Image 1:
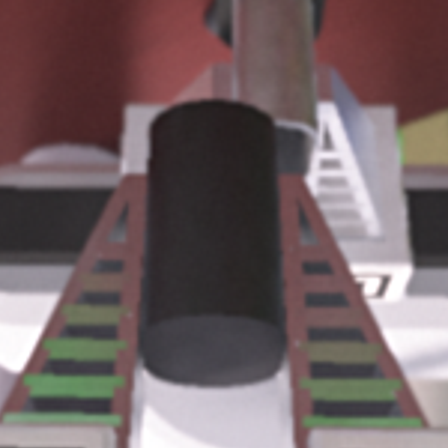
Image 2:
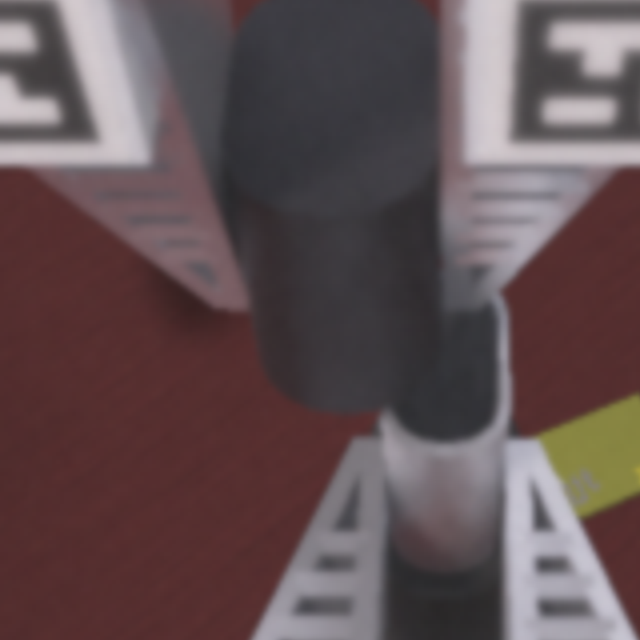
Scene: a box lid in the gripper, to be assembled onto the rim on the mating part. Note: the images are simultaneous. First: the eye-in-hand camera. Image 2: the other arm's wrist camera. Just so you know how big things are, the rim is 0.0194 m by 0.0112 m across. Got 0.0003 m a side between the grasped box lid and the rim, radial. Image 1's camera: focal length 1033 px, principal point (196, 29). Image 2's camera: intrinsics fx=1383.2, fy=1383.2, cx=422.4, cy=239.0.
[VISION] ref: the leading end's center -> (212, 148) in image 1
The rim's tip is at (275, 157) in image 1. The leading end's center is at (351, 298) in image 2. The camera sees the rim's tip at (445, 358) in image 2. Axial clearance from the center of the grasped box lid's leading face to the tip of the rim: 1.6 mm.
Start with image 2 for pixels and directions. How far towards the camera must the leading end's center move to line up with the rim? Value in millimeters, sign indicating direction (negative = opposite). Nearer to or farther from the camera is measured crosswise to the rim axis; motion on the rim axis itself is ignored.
+5.9
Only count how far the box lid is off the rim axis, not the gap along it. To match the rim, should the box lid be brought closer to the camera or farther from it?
Closer
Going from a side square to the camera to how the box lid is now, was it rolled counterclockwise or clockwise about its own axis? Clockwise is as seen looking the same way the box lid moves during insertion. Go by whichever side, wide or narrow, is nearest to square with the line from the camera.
clockwise
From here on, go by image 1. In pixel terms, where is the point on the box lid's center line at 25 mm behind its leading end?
(212, 337)
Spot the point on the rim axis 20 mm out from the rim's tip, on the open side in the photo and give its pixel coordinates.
(280, 300)
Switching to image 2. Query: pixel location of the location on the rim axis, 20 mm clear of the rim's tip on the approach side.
(446, 220)
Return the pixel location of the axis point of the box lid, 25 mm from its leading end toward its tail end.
(336, 107)
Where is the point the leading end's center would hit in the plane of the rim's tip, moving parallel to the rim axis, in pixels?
(352, 308)
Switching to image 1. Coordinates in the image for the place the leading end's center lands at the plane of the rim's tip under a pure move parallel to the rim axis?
(212, 137)
